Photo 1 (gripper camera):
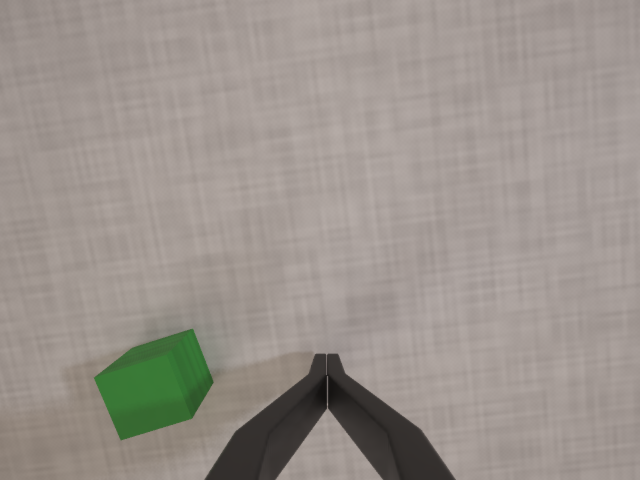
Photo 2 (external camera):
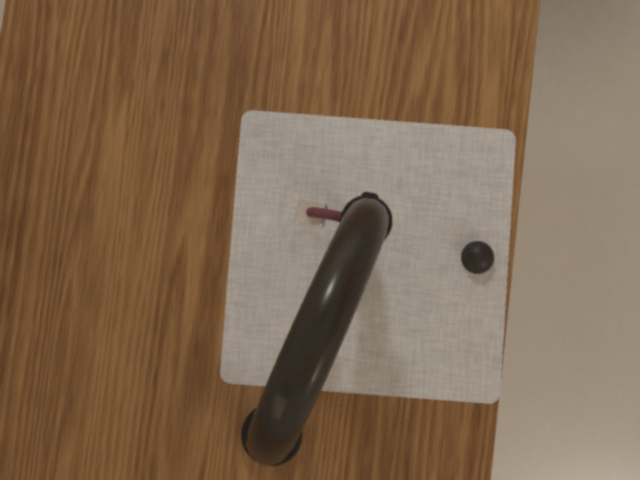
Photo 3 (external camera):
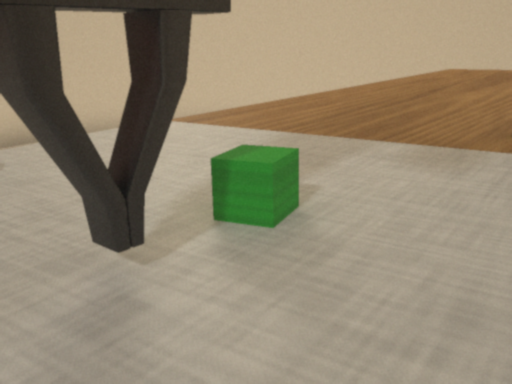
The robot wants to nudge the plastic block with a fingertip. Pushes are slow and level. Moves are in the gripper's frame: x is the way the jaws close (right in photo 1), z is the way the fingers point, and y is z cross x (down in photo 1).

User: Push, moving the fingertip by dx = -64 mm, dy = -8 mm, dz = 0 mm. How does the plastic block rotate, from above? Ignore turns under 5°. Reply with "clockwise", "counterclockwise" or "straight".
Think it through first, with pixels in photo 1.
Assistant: The push goes from (326, 370) to (170, 354).
In photo 1, it goes mostly left.
The center of mass is at (159, 380). Projected to the push's height, it's at (164, 375).
The push's line passes above the center of mass.
Pushing left, above the center of mass, turns it counterclockwise.
Answer: counterclockwise
